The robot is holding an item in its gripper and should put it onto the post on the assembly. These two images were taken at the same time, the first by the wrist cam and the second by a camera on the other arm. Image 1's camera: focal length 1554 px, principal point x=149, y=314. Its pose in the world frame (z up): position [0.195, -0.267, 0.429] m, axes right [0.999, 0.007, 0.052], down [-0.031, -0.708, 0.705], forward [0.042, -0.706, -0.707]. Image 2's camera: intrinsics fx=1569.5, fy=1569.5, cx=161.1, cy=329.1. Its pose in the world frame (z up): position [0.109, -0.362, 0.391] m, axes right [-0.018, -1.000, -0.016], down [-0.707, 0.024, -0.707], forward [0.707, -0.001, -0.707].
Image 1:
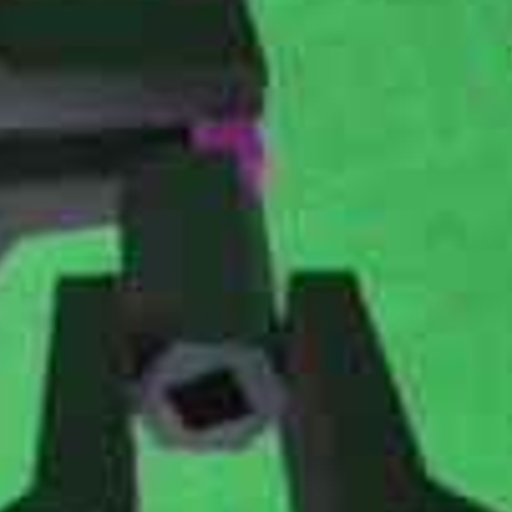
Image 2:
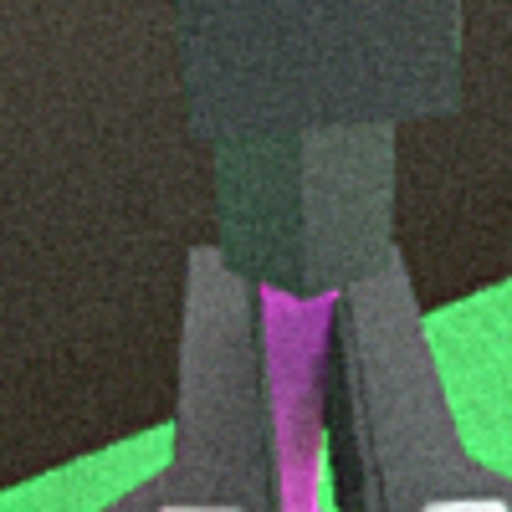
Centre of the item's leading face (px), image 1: x=190, y=196
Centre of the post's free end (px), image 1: x=235, y=182
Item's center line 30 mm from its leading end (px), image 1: x=208, y=395
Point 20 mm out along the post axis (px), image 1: x=257, y=315
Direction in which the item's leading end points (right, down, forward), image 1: [-0.04, -0.66, 0.75]
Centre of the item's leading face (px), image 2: x=306, y=238
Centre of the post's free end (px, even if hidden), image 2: x=299, y=216
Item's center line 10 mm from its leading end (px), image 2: x=305, y=144
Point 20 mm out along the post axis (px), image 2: x=310, y=16
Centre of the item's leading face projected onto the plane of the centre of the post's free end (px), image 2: x=305, y=255
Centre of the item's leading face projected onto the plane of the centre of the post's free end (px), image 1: x=188, y=185

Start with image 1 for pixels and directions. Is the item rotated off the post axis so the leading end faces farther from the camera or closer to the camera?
Farther

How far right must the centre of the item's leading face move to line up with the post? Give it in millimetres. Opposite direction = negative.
5.0

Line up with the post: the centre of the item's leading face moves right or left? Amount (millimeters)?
Right, 5.0 mm

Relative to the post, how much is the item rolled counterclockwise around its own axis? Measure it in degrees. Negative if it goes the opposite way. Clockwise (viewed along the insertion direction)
24

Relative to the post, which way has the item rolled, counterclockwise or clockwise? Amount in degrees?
Counterclockwise, 24°

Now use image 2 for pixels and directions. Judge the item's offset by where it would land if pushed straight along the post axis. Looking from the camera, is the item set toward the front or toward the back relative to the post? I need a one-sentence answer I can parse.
It is set toward the front.

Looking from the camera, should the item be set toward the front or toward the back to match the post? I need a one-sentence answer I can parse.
It should be set toward the back.
